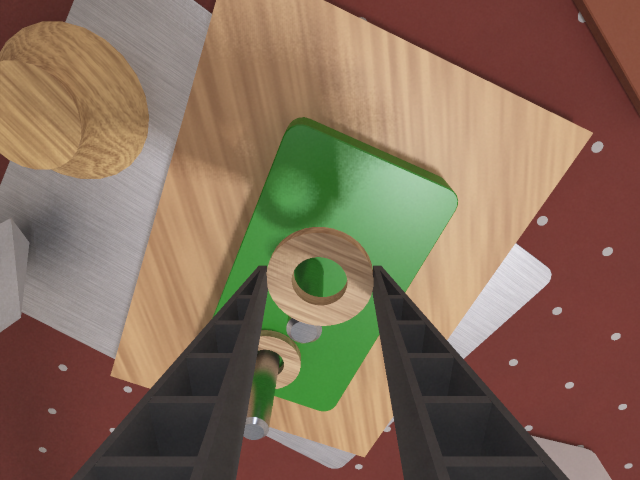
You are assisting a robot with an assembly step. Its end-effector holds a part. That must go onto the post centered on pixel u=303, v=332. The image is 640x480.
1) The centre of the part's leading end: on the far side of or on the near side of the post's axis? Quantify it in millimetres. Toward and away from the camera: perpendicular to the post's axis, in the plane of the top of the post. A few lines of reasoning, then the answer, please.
Leading end at (320, 274), post at (303, 332)
Gap along the axis ≈ 2.2 mm
Pushed straight on, it lands at (320, 271)
Its miss has a component of 62.0 px to the near side
Scale that way ≈ 2.13 px/mm
Offset = 62.0 / 2.13 = 29.1 mm
=> near side, 29.1 mm

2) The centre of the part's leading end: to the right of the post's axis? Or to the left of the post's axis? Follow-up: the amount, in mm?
right, 4.9 mm
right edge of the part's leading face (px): (372, 279)
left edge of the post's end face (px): (290, 331)
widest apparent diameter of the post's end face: 26 px
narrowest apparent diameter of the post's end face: 21 px
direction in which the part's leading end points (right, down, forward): [0.09, -0.43, 0.90]
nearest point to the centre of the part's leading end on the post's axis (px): (303, 335)
